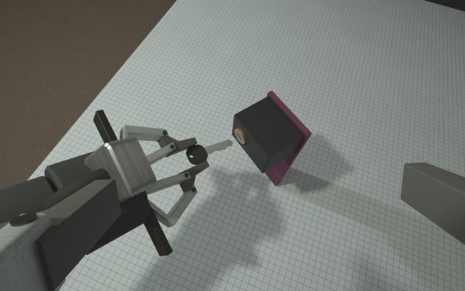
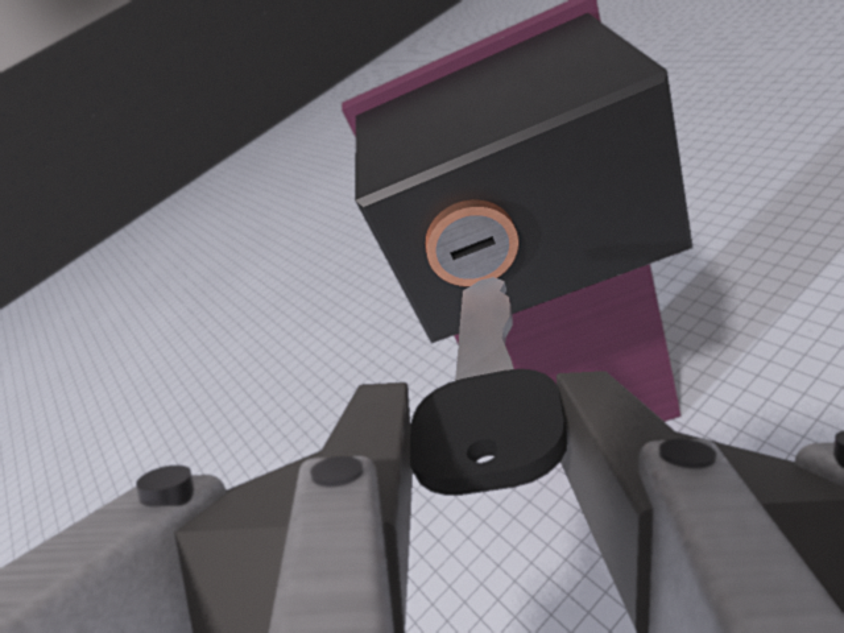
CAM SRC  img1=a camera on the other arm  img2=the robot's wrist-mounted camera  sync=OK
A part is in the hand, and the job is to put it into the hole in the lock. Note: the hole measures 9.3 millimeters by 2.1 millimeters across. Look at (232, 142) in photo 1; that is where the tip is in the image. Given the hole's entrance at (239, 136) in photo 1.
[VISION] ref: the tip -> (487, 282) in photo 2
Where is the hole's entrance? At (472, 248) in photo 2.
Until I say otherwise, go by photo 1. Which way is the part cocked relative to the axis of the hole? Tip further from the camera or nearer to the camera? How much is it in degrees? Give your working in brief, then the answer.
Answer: If it were straight, the part would be seen about 72° from end-on
It's seen about 64° from end-on
Its tail end leans 72 - 64 = 8° nearer to the camera, so its tip points further from the camera
Answer: Further, 8°
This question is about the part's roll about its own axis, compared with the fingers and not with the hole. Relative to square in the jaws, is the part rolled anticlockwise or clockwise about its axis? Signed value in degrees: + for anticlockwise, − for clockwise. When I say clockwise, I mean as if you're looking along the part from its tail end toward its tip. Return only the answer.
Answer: 14
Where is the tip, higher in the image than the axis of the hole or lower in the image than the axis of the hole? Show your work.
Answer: Tip at (232, 142), hole at (239, 136)
Gap along the axis ≈ 10.1 mm
Pushed straight in, it lands at (239, 138)
Its miss has a component of 1.3 px toward the bottom of the picture
Scale that way ≈ 0.9 px/mm
Offset = 1.3 / 0.9 = 1.4 mm
Answer: Lower
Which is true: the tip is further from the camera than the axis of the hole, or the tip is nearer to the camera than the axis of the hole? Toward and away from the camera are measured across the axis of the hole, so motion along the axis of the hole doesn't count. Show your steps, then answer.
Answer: Photo 1: tip at (232, 142), hole at (239, 136)
Photo 2: tip at (487, 282), hole at (472, 248)
Let g be the gap along the axis, d the offset away from photo 1's camera, and s the offset downward in photo 1
s ≈ 1.5 mm
In photo 1 it looks 10.0 mm out along the axis: 0.94 g + 0.35 d = 10.0
In photo 2 it looks 7.1 mm out along the axis: 0.54 g + 0.81 d + 0.24 s = 7.1
Solving: g = 10.0 mm, d = 1.6 mm
Answer: Further
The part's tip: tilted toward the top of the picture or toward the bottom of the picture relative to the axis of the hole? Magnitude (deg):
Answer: Down, 10°
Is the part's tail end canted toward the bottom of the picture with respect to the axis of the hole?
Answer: No
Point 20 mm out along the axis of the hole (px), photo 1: (224, 145)
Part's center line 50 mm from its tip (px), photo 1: (190, 156)
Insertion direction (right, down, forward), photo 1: [0.82, -0.48, 0.31]
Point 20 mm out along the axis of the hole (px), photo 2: (489, 307)
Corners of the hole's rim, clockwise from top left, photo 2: (449, 252), (492, 235), (495, 243), (453, 260)
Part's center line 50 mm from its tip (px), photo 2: (485, 467)
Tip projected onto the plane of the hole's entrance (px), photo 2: (479, 255)
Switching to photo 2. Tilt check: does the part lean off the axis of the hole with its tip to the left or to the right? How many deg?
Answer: Right, 8°
